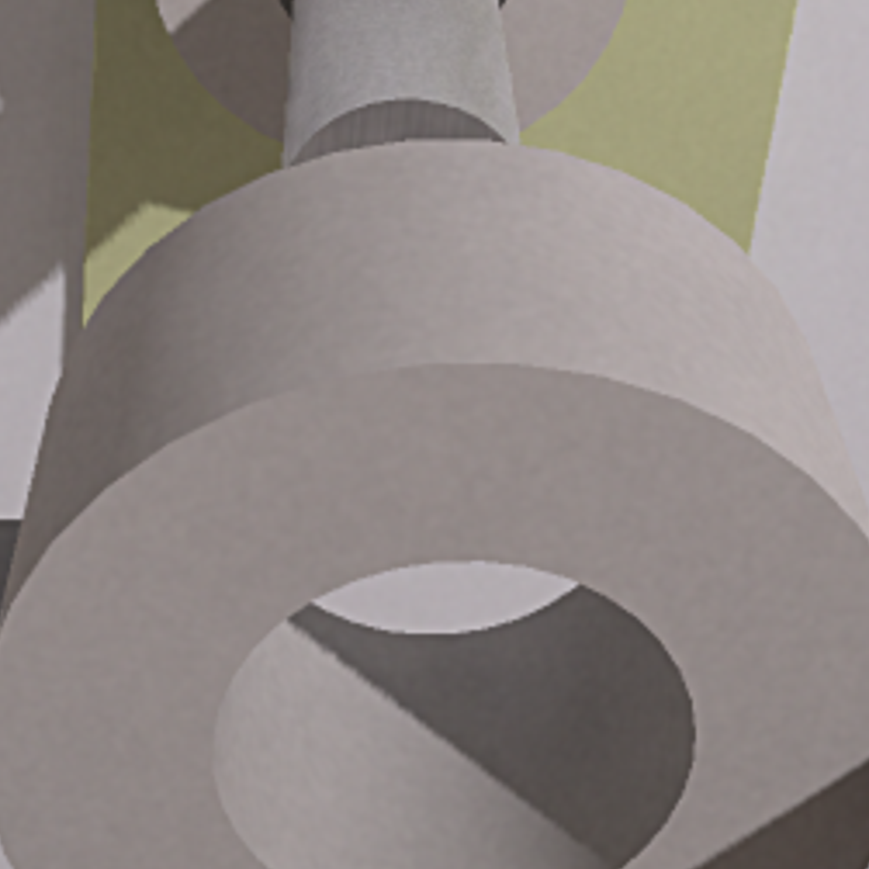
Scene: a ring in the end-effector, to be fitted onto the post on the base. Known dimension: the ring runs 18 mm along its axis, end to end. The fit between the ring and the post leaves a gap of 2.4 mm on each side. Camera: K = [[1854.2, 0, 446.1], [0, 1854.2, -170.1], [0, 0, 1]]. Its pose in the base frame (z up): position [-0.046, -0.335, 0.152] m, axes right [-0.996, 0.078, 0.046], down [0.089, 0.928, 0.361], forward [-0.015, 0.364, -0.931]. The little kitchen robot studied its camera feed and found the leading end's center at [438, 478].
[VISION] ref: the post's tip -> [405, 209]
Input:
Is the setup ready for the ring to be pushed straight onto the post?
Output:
Yes. It's lined up and straight, so slide it straight on.
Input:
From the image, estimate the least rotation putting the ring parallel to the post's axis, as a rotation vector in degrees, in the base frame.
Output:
[0, 0, 0]
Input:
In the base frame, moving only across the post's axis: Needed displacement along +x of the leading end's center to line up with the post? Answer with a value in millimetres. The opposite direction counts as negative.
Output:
+1.1
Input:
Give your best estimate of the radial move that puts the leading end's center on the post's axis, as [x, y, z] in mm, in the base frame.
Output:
[1.1, 0.0, 0.0]
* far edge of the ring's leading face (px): [453, 770]
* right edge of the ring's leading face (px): [826, 453]
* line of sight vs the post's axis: 33°
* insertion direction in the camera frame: [-0.05, -0.36, 0.93]
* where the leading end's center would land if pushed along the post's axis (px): [422, 207]
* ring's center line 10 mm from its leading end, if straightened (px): [447, 620]
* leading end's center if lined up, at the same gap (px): [417, 479]
